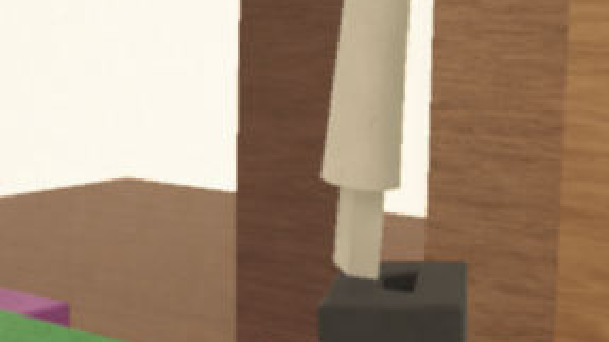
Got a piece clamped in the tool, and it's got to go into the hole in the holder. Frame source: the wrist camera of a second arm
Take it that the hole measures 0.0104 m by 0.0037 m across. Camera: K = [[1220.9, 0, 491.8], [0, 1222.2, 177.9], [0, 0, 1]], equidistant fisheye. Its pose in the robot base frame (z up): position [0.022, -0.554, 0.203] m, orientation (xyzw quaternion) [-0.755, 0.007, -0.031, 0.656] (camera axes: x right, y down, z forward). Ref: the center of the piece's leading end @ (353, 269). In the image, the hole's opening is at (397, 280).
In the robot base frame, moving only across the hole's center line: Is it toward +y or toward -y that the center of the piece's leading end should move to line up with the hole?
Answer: +y
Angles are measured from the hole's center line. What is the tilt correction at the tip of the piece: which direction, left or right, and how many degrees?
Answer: Right, 6°
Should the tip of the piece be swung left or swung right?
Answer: It should be swung right.
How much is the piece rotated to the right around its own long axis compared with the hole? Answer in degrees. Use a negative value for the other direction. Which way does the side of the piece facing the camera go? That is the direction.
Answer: 21
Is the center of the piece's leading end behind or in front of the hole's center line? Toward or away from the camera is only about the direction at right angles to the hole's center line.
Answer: In front
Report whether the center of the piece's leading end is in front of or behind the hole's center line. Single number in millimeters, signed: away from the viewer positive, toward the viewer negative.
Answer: -4.3
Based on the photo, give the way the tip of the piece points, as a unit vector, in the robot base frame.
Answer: [-0.06, 0.00, -1.00]
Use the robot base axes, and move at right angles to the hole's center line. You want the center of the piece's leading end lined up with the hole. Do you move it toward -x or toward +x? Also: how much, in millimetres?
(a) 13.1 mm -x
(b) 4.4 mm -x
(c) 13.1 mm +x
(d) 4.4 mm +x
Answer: d
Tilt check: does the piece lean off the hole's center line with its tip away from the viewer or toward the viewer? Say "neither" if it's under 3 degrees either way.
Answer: neither
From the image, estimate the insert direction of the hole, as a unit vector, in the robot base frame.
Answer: [0.04, -0.01, -1.00]
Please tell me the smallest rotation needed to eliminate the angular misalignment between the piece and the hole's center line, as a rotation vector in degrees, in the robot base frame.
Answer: [0, -6, 0]
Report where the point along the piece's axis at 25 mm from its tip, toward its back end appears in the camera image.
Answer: (375, 25)
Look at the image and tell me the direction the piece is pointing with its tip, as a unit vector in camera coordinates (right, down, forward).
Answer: [-0.10, 0.99, 0.14]
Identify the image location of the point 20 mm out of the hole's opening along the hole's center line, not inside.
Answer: (395, 93)
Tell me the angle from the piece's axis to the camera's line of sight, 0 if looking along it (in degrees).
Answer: 77 degrees
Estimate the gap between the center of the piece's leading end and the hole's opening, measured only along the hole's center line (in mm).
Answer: 2.3 mm
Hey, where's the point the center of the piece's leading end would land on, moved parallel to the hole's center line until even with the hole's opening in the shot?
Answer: (353, 290)
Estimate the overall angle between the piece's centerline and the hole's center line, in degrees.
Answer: 6 degrees
